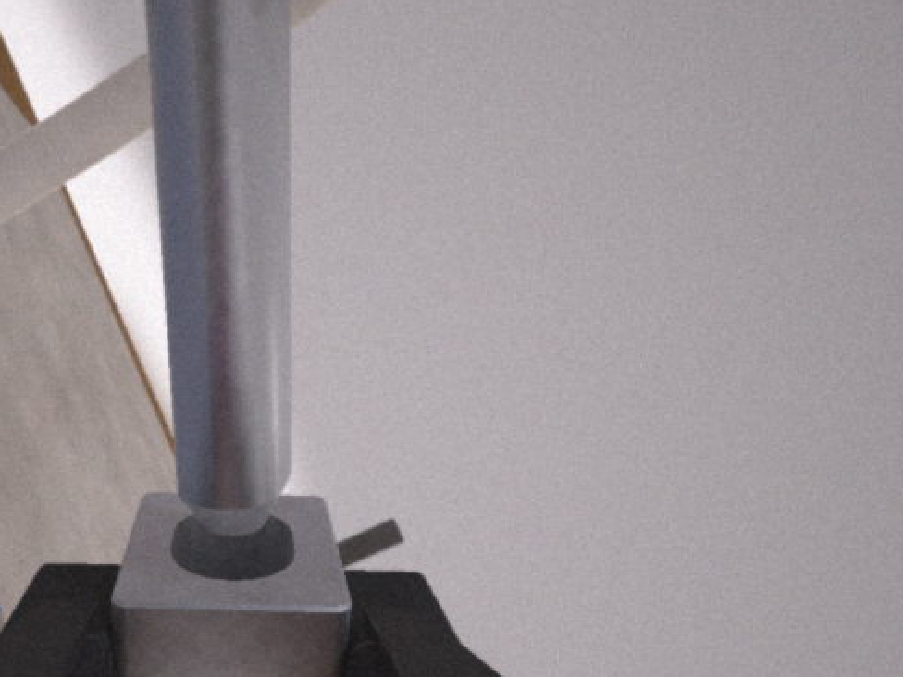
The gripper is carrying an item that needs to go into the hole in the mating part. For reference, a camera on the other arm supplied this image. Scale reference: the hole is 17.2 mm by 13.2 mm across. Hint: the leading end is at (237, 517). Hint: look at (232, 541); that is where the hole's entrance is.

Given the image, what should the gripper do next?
Swing the item's tail end 3 degrees right, pivoting on its leading end. Turn it 14 degrees counterclockwise, as seen from its tail end. Move the item 5.4 mm away from the camera. Then guide it straight in.
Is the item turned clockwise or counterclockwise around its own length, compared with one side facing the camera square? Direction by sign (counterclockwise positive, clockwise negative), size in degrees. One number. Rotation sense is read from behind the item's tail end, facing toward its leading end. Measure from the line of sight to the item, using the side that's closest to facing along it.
-16
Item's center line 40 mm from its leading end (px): (221, 55)
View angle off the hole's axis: 63 degrees
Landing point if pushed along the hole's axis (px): (235, 565)
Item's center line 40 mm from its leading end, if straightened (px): (248, 56)
